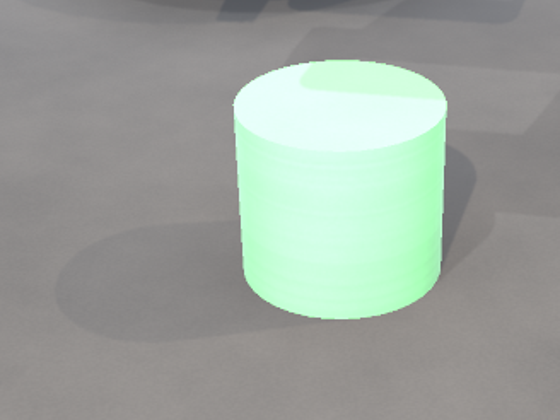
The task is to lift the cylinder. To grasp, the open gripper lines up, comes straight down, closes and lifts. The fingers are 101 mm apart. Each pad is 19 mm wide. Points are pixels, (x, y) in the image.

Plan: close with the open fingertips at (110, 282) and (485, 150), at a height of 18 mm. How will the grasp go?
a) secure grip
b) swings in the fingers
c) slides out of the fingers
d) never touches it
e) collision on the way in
a
